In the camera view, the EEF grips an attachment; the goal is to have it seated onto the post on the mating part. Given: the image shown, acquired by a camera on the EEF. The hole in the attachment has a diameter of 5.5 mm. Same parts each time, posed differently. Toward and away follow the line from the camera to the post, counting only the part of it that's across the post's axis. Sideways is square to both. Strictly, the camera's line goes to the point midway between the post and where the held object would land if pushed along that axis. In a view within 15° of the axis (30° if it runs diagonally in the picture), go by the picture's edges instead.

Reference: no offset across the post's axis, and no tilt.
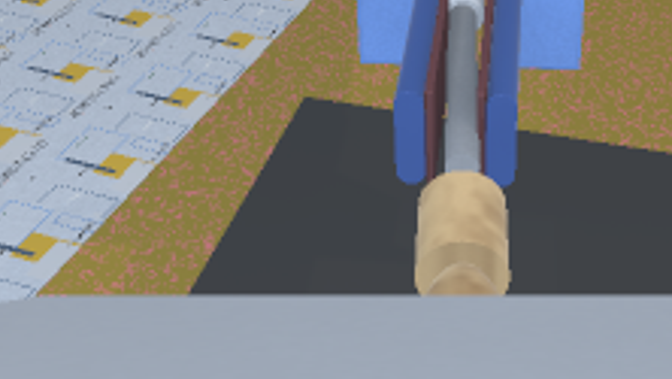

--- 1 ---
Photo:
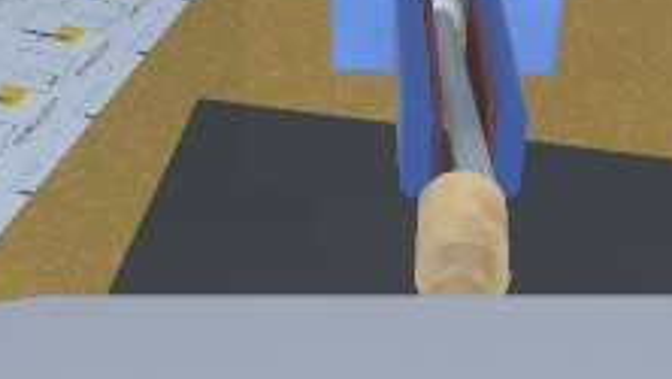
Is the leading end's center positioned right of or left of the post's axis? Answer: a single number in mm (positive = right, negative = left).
-2.8
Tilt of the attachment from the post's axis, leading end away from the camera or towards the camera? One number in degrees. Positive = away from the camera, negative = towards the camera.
2
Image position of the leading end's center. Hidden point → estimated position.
(462, 204)

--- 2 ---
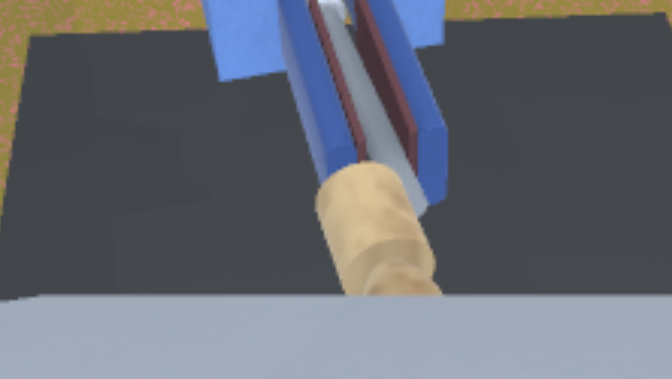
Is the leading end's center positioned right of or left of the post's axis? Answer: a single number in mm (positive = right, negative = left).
-6.0
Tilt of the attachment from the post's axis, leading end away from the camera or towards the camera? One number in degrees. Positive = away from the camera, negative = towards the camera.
5
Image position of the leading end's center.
(358, 195)

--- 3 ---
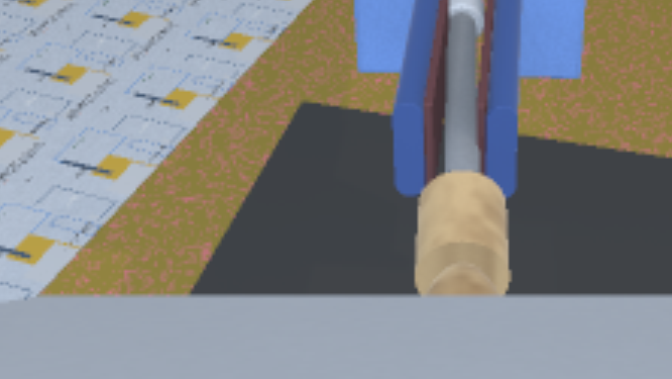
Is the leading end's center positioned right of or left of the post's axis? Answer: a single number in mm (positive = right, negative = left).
0.0
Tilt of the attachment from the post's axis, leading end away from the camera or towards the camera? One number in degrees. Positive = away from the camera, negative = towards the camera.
0
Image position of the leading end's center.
(462, 204)

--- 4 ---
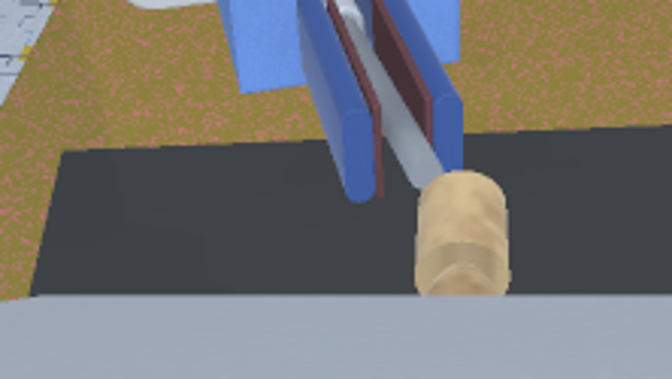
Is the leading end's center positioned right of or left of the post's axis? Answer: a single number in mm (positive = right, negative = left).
2.2
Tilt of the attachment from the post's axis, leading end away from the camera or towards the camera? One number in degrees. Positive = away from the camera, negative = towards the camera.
8
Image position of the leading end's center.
(462, 204)

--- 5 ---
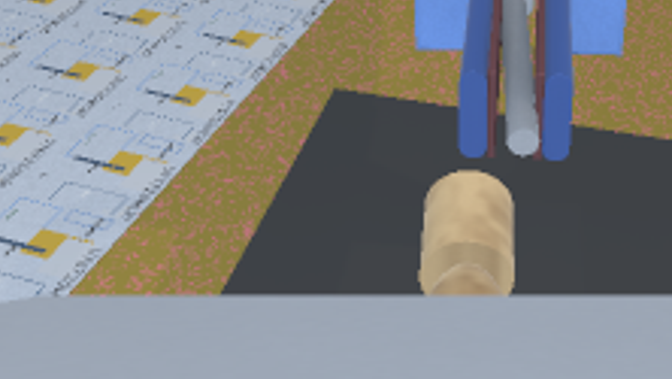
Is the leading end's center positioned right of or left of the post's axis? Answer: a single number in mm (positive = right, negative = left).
-8.5
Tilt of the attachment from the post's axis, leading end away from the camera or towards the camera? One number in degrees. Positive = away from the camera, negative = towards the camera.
0
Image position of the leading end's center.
(468, 204)

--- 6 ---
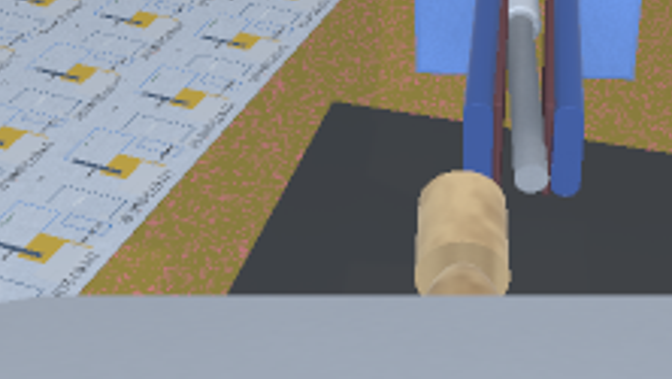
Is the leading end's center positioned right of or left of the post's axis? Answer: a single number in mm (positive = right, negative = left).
-10.1
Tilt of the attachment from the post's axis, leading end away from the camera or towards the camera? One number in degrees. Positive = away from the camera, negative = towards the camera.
0
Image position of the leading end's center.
(462, 204)
